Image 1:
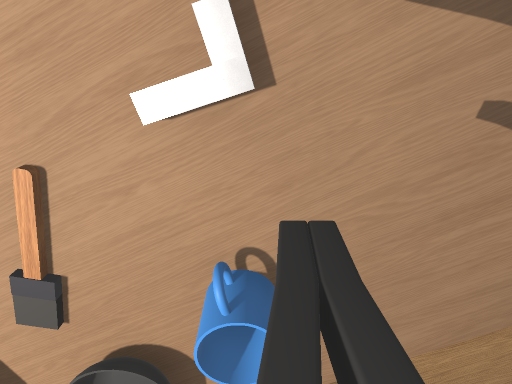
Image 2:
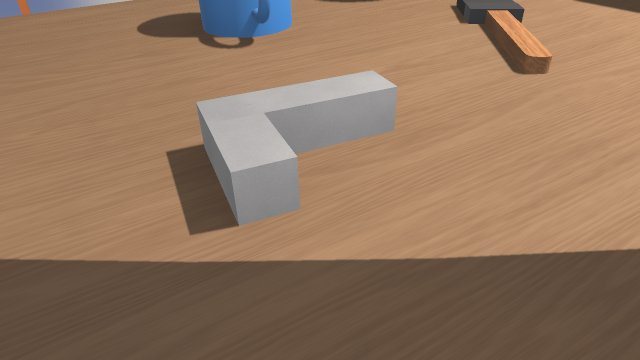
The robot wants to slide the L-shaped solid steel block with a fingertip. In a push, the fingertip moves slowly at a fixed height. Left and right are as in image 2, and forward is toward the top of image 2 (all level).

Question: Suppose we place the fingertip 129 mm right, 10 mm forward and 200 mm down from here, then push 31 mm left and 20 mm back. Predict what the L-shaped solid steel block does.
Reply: It slides along with almost no turn.
